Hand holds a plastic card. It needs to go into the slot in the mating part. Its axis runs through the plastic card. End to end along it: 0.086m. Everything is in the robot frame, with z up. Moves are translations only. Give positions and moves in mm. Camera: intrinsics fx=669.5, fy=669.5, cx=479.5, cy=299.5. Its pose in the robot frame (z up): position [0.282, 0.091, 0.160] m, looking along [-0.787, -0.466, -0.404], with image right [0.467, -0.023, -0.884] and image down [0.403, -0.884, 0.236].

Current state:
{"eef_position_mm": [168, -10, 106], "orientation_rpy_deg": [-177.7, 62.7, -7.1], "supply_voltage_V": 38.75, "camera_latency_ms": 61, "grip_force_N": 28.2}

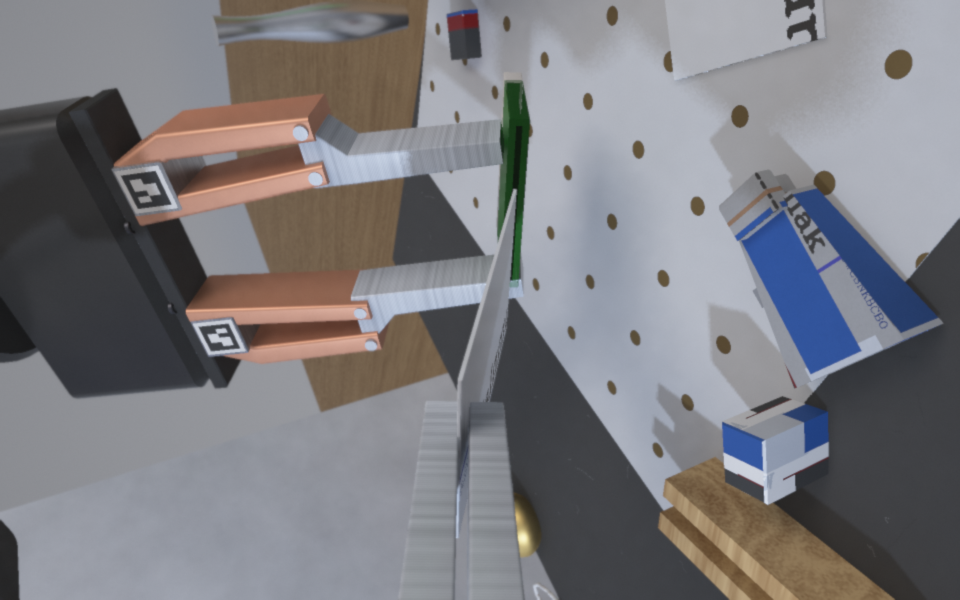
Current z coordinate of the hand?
106 mm

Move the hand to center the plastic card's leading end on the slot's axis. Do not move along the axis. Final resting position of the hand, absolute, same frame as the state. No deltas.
[171, 8, 106]
